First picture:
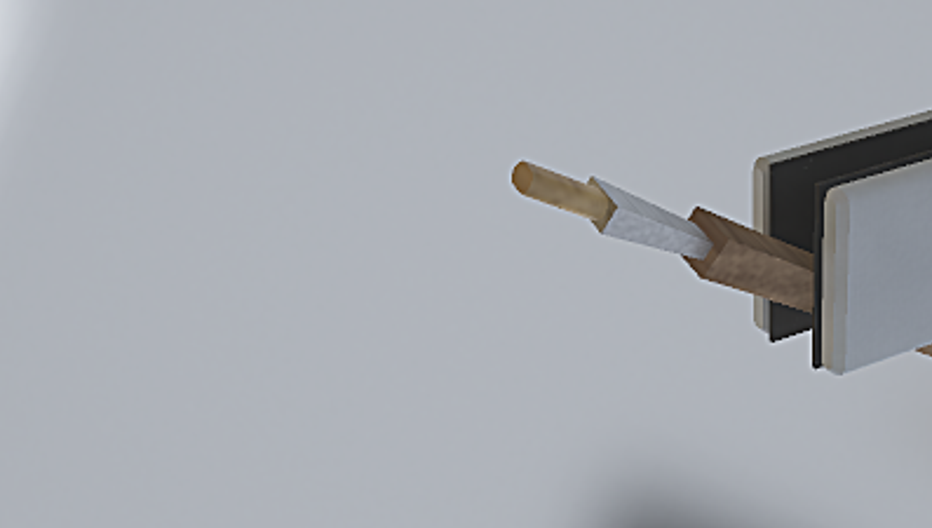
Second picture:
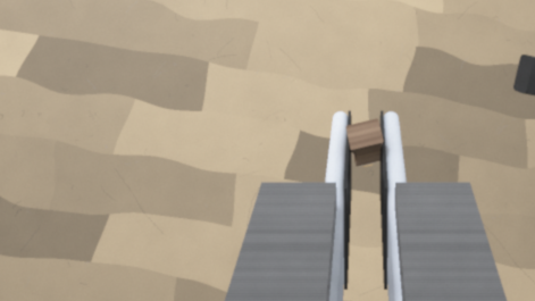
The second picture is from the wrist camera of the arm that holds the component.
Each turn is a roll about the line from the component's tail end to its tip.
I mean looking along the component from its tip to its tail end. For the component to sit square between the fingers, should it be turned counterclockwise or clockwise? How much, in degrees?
counterclockwise, 13 deg
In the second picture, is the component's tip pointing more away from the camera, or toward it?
away
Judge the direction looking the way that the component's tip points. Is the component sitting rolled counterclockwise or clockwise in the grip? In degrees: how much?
counterclockwise, 13 deg
